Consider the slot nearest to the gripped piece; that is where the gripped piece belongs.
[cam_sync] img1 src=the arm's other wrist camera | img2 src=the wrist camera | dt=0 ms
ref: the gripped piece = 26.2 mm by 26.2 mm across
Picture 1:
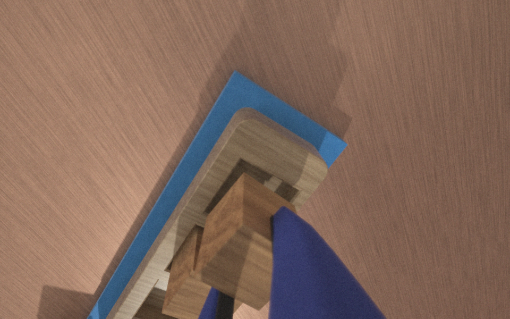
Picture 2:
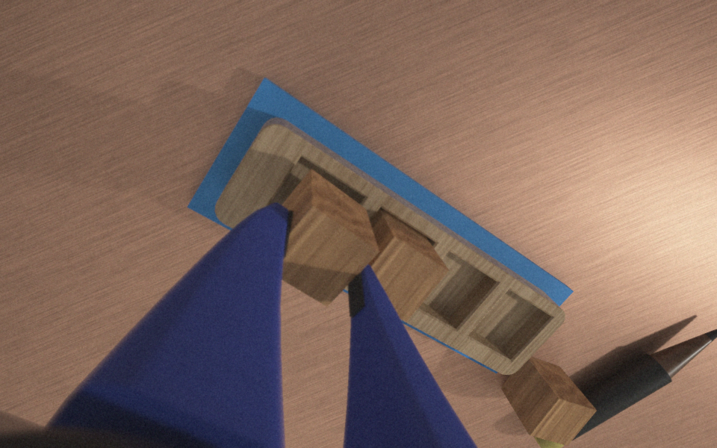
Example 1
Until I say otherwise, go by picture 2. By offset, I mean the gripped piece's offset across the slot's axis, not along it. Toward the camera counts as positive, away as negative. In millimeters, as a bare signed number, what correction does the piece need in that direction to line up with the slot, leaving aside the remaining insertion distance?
1

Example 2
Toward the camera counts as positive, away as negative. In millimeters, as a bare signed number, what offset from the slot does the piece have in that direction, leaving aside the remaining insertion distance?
-1

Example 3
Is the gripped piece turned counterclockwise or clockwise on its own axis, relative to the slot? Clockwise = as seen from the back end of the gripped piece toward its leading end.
clockwise

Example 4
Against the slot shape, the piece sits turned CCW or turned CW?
CW

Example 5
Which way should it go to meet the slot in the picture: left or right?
Left

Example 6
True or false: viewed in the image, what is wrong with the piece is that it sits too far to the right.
True

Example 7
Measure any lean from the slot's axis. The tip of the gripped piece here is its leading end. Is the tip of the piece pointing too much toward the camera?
Yes

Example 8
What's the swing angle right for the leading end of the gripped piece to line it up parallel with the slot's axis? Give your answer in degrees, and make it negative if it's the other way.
-1

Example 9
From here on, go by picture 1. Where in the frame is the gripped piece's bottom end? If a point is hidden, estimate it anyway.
(250, 210)

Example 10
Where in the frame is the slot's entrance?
(252, 202)

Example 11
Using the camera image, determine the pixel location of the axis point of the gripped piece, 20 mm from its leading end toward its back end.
(250, 243)

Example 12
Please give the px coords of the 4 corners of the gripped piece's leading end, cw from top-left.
(244, 171), (294, 205), (256, 245), (206, 216)

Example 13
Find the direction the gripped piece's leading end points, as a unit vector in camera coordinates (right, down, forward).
[-0.02, -0.42, 0.91]

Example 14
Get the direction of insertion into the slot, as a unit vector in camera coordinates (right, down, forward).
[-0.09, -0.43, 0.90]

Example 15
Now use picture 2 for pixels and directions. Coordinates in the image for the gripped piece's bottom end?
(317, 214)

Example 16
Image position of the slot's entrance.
(312, 208)

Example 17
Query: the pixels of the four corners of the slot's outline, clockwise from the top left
(301, 156), (365, 197), (323, 255), (259, 219)

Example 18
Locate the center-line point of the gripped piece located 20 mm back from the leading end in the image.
(319, 239)

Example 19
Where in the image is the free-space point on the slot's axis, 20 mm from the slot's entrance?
(314, 228)

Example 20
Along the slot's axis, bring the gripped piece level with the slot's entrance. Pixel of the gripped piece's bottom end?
(317, 210)

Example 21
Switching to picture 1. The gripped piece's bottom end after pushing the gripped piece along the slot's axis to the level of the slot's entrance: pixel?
(249, 205)
